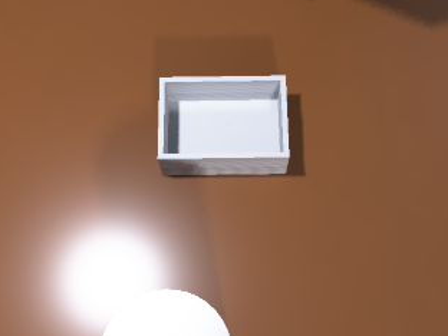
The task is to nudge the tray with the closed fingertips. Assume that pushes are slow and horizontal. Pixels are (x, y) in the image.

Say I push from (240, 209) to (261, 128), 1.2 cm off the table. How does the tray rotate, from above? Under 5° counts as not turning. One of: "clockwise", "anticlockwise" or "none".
anticlockwise
